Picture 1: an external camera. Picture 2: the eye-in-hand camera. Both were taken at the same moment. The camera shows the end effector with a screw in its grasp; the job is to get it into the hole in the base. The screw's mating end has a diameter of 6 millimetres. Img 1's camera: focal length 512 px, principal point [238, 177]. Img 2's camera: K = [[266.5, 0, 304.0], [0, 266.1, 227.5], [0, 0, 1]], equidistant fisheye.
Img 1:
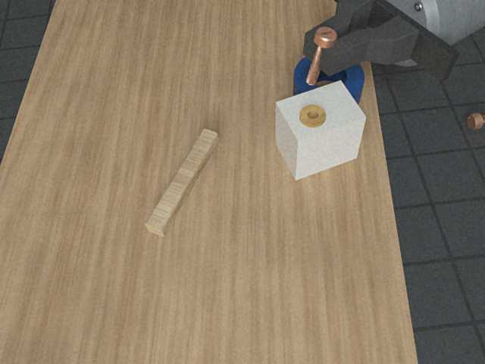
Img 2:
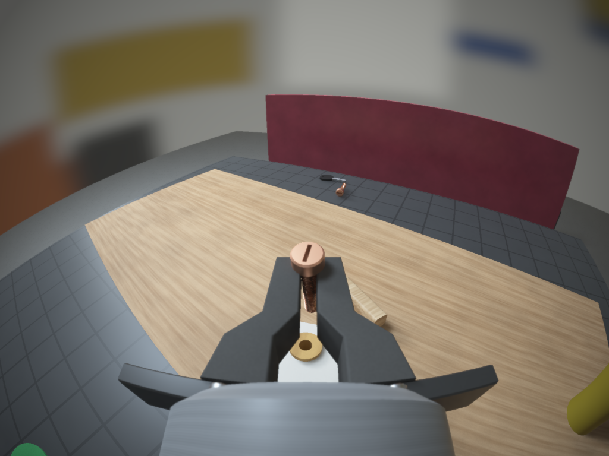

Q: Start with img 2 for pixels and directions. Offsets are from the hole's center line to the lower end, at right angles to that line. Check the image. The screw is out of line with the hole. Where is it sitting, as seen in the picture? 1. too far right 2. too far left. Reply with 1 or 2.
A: 1
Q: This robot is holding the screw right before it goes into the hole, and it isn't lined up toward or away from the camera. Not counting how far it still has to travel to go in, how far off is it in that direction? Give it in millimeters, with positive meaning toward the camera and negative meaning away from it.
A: -1.2 mm
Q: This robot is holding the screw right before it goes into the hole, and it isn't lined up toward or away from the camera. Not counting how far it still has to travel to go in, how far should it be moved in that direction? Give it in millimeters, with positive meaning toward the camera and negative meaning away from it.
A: +1.2 mm
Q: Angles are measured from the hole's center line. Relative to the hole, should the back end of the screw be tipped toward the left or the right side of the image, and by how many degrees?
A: Toward the right side, 3 degrees
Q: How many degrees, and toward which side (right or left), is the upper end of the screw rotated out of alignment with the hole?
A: 3° to the left
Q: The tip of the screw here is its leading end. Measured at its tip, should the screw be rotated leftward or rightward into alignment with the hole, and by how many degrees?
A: Leftward, 3°
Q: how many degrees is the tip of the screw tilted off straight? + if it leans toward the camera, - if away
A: -11°
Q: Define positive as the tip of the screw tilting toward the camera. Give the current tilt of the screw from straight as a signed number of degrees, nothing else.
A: -11
